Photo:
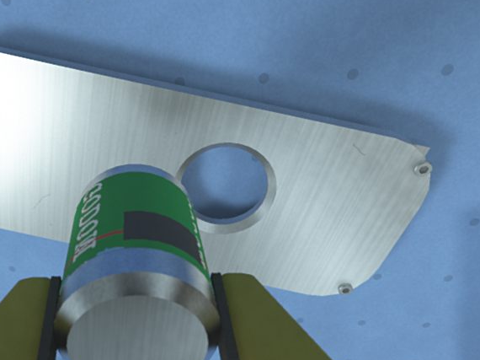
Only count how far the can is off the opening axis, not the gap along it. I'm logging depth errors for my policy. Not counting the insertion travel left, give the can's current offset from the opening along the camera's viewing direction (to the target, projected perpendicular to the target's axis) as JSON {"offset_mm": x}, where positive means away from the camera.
{"offset_mm": -13.8}
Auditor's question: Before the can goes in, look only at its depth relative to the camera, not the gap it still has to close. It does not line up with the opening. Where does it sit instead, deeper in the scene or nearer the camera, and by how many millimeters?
Nearer the camera, 13.8 mm
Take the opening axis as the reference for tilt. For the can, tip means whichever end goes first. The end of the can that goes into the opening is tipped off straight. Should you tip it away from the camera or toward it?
toward
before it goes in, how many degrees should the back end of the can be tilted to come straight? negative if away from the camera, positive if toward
-2°
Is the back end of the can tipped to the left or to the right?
right
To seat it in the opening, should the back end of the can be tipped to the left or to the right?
left
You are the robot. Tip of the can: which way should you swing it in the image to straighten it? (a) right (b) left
a
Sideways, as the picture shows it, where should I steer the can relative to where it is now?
Further right
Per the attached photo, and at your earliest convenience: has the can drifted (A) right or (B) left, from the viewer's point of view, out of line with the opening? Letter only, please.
B
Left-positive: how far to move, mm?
-19.5 mm
